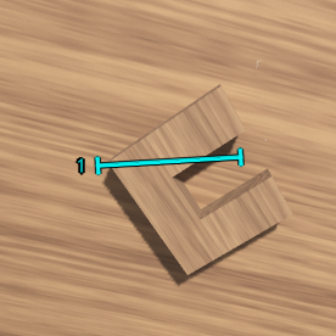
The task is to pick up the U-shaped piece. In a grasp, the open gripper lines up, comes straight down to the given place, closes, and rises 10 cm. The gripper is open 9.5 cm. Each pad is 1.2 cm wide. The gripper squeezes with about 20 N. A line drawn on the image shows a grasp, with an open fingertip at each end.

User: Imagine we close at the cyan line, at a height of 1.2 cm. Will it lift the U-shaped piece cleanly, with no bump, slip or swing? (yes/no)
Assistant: yes
